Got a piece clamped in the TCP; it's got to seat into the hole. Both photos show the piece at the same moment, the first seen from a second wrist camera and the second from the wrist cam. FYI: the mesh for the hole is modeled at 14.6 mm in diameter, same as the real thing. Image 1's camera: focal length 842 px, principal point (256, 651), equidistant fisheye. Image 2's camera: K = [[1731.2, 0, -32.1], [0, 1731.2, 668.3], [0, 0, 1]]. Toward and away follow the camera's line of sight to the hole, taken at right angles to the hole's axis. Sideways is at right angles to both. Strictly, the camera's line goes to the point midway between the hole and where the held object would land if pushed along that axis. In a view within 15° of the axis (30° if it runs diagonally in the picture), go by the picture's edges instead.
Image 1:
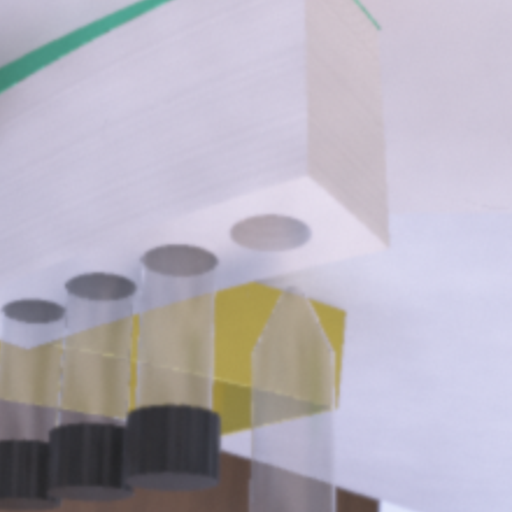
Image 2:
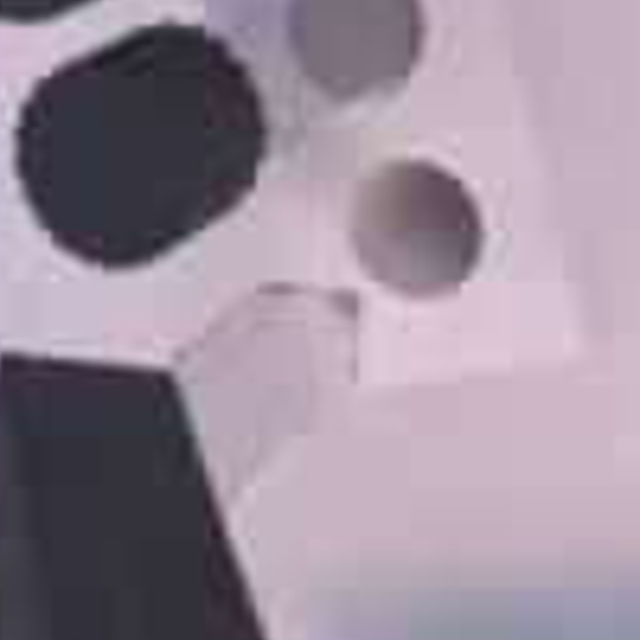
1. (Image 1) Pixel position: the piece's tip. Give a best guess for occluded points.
(293, 290)

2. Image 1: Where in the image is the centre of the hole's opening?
(270, 233)

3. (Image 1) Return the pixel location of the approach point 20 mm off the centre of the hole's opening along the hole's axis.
(269, 335)

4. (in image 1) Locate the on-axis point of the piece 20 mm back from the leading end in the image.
(293, 396)

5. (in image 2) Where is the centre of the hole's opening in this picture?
(413, 231)

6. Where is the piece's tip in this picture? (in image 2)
(347, 304)

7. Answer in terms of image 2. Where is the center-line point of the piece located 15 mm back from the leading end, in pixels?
(277, 365)

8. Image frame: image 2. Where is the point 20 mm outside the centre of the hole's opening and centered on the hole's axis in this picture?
(316, 303)

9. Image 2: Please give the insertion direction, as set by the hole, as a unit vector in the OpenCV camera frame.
[0.61, -0.49, 0.62]

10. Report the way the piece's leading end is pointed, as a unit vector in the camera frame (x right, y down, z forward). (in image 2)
[0.57, -0.51, 0.64]

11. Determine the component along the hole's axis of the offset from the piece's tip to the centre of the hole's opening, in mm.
11.1

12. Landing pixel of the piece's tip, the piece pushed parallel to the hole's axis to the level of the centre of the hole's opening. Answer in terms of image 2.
(399, 265)

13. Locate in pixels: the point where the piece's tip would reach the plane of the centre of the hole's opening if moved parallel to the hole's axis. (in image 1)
(293, 235)

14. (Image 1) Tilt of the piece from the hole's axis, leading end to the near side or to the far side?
far side

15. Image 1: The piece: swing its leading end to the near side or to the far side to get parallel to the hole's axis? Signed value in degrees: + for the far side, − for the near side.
-3
